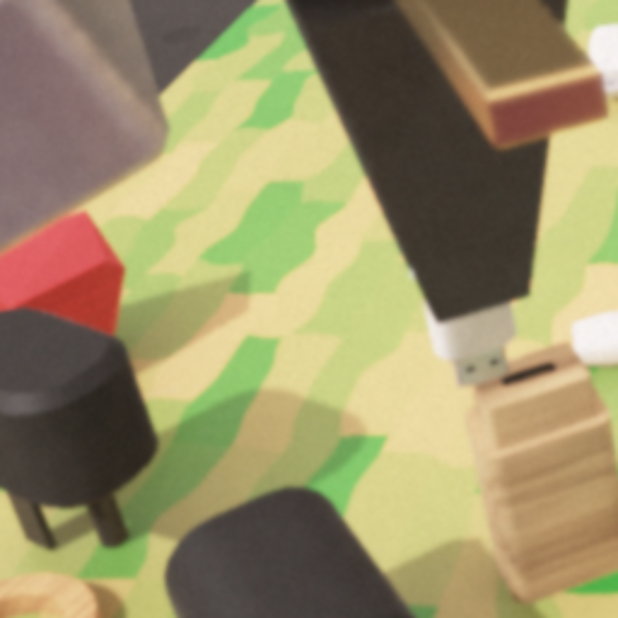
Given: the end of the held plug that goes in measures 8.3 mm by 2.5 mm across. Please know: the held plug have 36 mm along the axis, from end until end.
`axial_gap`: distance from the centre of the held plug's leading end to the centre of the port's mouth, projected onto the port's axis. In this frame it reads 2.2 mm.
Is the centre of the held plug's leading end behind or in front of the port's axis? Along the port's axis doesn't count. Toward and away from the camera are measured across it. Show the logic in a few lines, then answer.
Tip at (483, 377), port at (529, 374)
Gap along the axis ≈ 2.2 mm
Pushed straight in, it lands at (485, 389)
Its miss has a component of 5.5 px toward the viewer
Scale that way ≈ 3.77 px/mm
Offset = 5.5 / 3.77 = 1.5 mm
Answer: In front

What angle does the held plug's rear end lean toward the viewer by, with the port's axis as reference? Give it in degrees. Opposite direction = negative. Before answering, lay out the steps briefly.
If it were straight, the held plug would be seen about 54° from end-on
It's seen about 52° from end-on
Its rear end leans 54 - 52 = 2° toward the viewer, so its tip points away from the viewer
Answer: 2

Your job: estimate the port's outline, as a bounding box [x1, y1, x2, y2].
[501, 362, 556, 386]

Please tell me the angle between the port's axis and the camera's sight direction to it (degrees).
54 degrees

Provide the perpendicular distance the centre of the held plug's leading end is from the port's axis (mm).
7.0 mm
